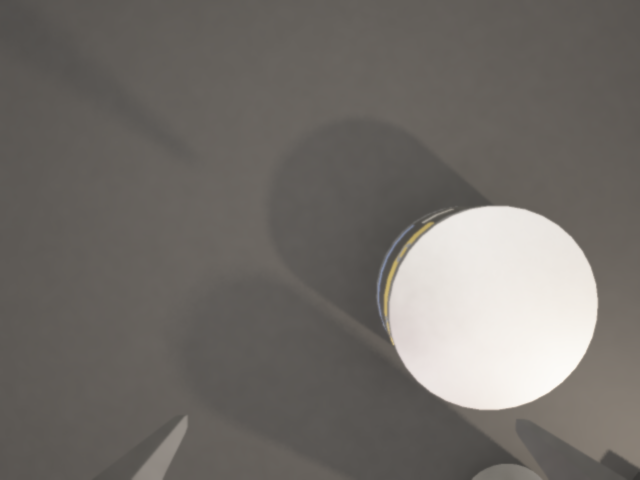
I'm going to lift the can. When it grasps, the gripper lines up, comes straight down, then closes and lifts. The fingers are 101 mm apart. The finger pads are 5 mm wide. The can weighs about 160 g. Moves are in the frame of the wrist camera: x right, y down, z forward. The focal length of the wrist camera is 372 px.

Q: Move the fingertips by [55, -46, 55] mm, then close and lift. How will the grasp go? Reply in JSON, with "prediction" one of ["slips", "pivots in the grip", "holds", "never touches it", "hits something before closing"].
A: {"prediction": "holds"}

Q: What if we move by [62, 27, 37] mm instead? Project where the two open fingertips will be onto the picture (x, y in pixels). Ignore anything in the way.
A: [372, 441] and [620, 444]

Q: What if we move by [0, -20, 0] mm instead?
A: [187, 354] and [515, 358]
